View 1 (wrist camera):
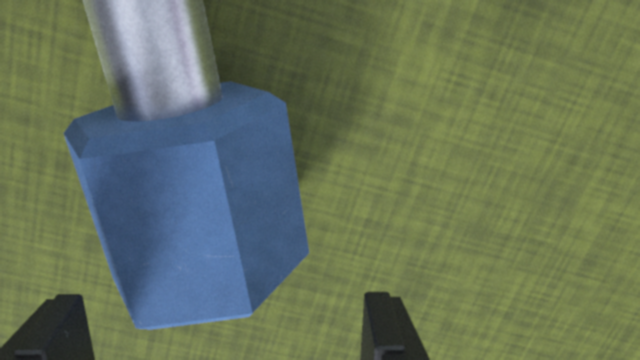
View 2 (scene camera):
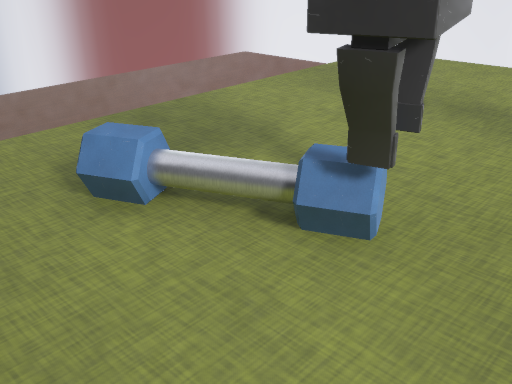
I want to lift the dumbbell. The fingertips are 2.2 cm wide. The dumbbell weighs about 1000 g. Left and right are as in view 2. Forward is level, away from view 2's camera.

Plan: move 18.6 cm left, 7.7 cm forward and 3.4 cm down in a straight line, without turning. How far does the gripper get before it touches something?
About 13.2 cm
